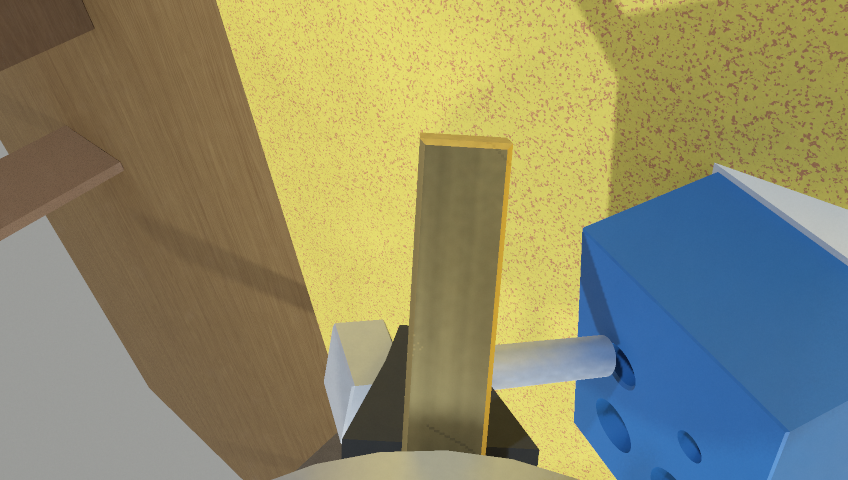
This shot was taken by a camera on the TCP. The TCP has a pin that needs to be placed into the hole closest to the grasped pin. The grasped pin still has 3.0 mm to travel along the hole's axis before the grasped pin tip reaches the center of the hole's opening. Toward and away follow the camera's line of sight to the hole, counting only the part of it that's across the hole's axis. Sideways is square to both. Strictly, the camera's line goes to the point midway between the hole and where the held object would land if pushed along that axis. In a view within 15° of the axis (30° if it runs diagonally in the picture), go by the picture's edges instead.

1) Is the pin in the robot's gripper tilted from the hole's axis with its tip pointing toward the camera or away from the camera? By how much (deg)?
13 deg away

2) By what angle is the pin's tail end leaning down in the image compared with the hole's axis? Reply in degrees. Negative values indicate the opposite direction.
-15

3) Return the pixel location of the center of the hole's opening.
[619, 366]

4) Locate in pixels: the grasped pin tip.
[603, 355]

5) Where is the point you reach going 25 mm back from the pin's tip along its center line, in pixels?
[514, 365]

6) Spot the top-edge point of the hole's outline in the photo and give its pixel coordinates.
[608, 345]

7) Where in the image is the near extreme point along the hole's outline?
[628, 362]

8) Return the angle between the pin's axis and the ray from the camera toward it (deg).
56

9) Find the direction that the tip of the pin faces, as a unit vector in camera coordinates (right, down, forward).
[0.93, -0.03, 0.36]

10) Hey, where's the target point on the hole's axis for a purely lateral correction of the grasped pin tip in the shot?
[609, 371]

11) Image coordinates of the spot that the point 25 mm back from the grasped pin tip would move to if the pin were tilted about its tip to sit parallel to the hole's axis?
[516, 396]

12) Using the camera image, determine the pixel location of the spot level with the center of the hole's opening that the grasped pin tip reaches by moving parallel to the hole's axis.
[613, 351]
